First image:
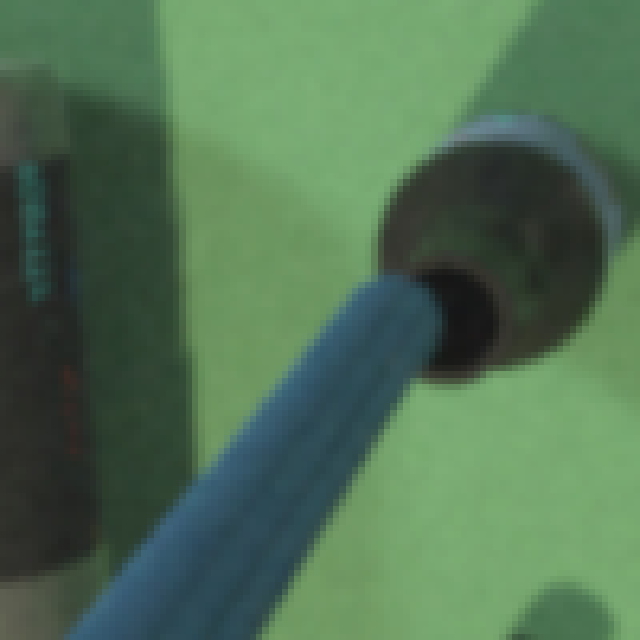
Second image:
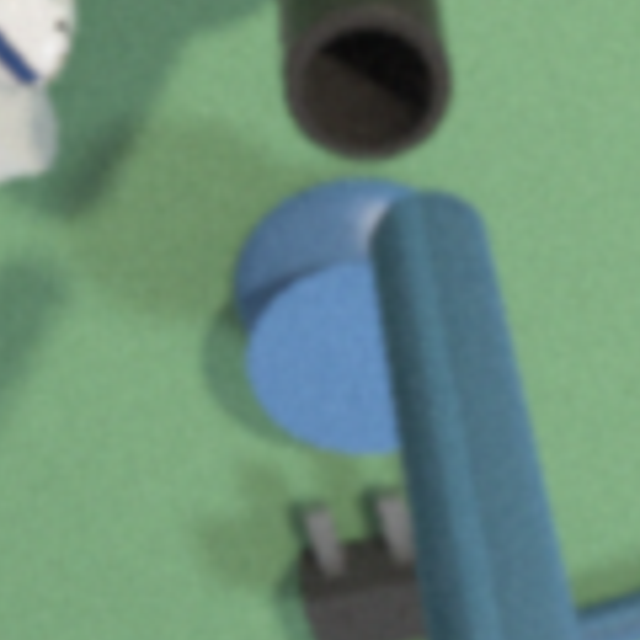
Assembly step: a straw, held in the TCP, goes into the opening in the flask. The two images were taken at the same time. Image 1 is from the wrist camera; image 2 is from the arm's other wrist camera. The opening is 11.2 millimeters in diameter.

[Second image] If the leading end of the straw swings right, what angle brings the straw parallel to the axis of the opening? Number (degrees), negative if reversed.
1
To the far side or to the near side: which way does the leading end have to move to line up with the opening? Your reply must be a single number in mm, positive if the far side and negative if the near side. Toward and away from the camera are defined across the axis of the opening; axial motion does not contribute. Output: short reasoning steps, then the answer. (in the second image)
Leading end at (428, 244), opening at (368, 89)
Gap along the axis ≈ 17.6 mm
Pushed straight in, it lands at (409, 115)
Its miss has a component of 30.4 px to the far side
Scale that way ≈ 10.96 px/mm
Offset = 30.4 / 10.96 = 2.8 mm
So: -2.8
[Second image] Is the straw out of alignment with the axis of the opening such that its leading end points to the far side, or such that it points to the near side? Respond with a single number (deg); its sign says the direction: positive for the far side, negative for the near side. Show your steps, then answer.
If it were straight, the straw would be seen about 36° from end-on
It's seen about 33° from end-on
Its rear end leans 36 - 33 = 3° to the near side, so its leading end points to the far side
So: 3
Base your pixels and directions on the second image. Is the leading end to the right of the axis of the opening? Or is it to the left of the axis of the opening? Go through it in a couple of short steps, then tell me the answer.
Leading end at (428, 244), opening at (368, 89)
Gap along the axis ≈ 17.6 mm
Pushed straight in, it lands at (409, 115)
Its miss has a component of 37.6 px right
Scale that way ≈ 12.05 px/mm
Offset = 37.6 / 12.05 = 3.1 mm
So: right
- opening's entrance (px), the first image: (446, 320)
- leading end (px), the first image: (391, 323)
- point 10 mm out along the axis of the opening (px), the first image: (434, 337)
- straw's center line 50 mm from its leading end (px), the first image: (281, 480)
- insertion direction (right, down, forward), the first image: [0.14, -0.09, 0.99]
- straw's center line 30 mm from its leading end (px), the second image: (475, 493)
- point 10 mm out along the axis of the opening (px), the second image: (377, 160)
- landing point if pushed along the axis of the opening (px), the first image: (415, 293)
